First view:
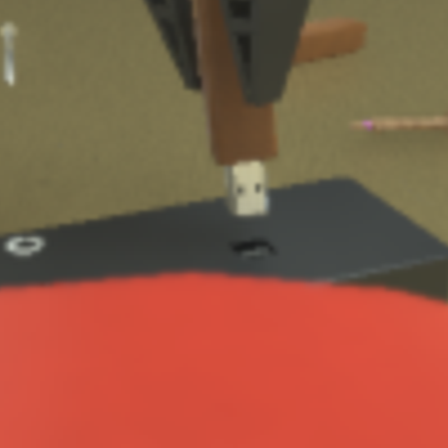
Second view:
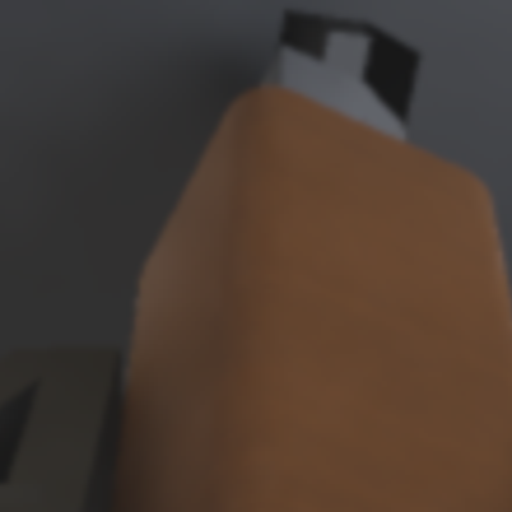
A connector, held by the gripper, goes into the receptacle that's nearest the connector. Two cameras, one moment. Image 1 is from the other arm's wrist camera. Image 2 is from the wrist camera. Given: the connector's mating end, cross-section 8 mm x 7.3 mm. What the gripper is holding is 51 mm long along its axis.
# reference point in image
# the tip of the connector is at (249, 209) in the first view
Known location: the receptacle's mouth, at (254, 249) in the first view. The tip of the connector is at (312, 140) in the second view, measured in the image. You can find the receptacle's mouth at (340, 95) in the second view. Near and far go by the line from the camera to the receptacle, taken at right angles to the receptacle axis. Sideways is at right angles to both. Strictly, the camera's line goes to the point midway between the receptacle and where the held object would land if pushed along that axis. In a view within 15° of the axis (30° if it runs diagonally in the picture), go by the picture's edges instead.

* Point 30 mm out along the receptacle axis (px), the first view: (257, 111)
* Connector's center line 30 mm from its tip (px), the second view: (320, 444)
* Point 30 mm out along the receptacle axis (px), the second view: (438, 322)
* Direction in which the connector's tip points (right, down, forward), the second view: [0.08, -0.33, 0.94]
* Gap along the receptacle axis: 8 mm
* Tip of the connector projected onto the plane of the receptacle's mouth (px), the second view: (293, 90)
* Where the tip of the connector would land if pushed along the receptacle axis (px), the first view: (248, 244)
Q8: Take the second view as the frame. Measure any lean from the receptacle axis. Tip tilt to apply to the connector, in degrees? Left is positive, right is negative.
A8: +7°
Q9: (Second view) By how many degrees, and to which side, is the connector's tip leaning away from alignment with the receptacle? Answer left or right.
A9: 7 degrees, right
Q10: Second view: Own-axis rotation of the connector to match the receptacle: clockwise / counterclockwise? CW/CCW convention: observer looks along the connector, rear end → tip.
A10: Counterclockwise
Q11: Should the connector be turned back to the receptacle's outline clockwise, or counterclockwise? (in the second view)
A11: counterclockwise
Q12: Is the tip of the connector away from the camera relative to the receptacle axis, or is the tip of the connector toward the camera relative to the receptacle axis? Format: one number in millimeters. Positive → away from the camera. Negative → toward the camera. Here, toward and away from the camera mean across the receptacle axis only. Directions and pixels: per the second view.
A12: -1
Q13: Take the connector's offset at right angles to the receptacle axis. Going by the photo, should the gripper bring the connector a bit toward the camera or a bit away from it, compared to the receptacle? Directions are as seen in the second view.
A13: A bit away from the camera, 1 mm.
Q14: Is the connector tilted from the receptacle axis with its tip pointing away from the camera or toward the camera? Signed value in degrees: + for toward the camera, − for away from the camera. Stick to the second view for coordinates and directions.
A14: 1
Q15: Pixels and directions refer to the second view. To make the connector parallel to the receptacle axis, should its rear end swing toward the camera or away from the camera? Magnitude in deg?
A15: Toward, 1°
